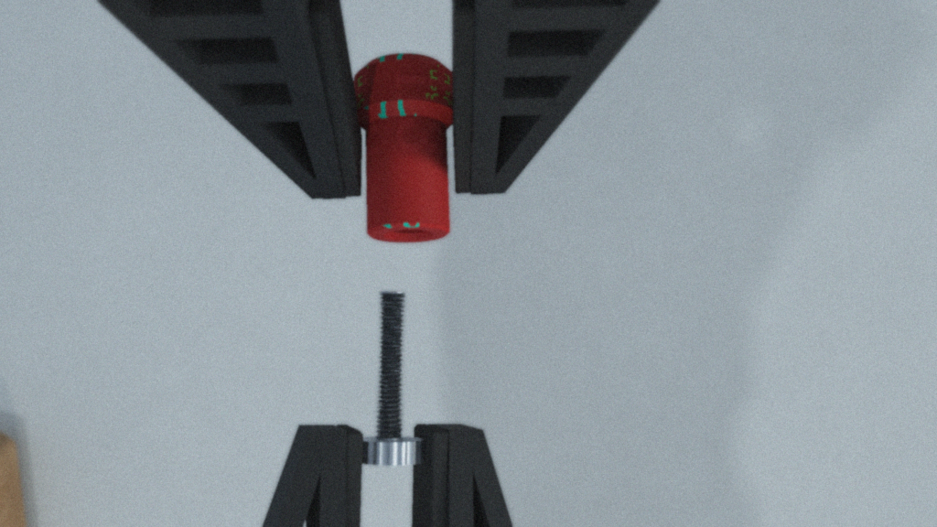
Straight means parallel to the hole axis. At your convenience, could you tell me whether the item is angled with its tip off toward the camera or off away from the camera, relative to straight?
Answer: Toward
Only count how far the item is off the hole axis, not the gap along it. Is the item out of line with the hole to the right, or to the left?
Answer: left
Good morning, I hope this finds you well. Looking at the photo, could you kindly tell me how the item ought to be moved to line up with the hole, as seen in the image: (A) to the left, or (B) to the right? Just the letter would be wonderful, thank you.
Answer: B
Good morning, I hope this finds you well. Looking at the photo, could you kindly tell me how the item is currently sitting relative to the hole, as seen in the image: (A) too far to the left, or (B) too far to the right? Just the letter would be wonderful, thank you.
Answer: A
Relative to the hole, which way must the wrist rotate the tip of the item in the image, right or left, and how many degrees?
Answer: Left, 3 degrees
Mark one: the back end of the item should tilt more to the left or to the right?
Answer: right
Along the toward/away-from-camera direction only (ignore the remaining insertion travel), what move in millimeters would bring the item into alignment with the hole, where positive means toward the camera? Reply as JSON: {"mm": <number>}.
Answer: {"mm": 3}
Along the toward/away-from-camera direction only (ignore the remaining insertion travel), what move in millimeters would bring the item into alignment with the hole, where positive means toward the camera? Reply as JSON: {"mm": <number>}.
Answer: {"mm": 3}
